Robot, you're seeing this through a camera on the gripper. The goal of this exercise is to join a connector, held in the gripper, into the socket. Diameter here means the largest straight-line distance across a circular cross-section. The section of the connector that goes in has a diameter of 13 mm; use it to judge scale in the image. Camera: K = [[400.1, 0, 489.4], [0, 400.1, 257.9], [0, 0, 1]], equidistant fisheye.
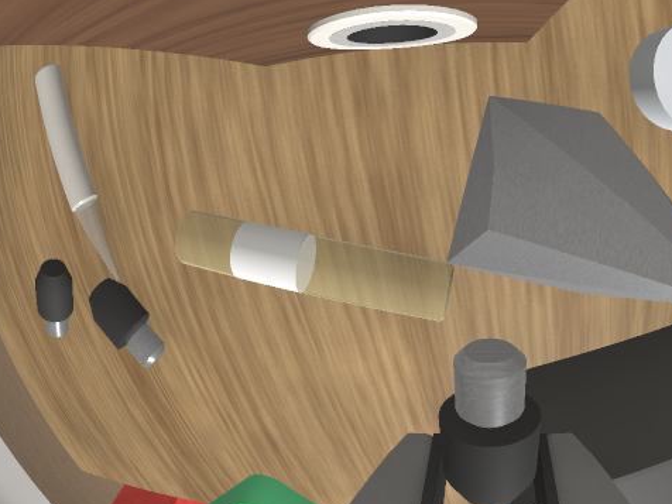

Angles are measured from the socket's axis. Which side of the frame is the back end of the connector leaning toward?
Left

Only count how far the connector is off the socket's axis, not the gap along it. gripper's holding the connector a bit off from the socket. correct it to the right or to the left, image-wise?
to the left

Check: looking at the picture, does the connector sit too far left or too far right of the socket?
Too far right

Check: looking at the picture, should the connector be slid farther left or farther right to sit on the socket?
Farther left

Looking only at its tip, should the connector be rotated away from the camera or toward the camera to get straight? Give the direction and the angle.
Toward the camera, 5°
